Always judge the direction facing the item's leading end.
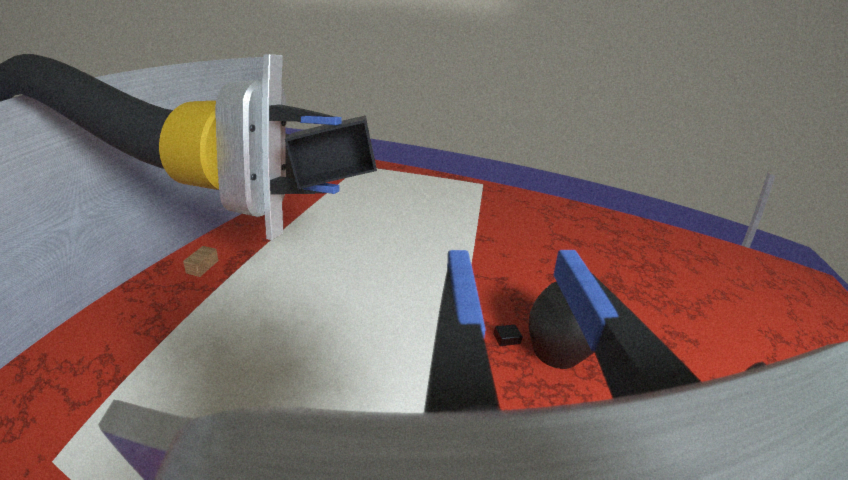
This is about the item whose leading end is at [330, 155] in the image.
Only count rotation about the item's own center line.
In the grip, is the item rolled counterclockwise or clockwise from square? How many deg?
Counterclockwise, 15°
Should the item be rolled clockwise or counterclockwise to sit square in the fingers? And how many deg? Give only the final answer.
Clockwise, 15°
